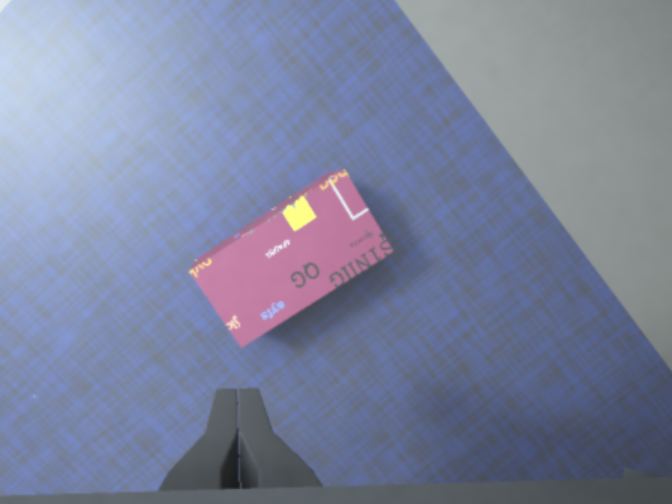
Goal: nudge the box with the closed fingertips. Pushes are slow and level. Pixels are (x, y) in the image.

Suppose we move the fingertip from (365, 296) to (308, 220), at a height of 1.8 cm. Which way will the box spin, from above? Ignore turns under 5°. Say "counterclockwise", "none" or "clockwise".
counterclockwise
